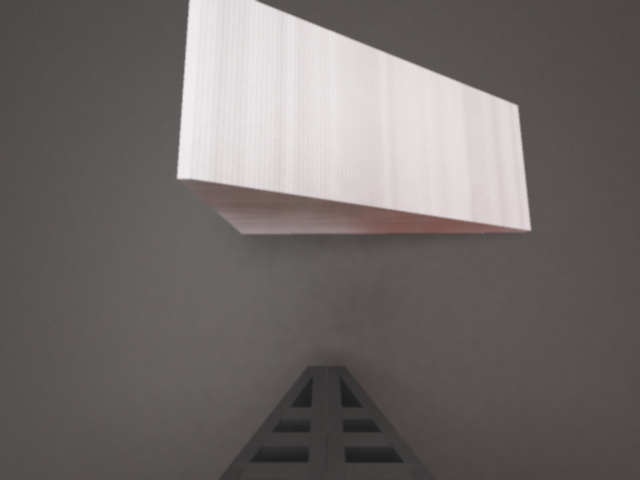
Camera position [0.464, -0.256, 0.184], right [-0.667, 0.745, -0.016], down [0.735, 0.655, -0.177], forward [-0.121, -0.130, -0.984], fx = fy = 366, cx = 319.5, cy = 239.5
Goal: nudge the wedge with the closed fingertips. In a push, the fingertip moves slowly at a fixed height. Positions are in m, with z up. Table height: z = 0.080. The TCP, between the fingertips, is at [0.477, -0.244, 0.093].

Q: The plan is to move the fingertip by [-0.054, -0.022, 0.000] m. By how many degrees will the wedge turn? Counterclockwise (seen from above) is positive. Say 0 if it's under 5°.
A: 29

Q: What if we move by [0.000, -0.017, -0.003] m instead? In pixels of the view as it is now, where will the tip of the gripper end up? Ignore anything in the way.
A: [276, 331]

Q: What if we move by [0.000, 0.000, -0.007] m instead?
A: [326, 375]
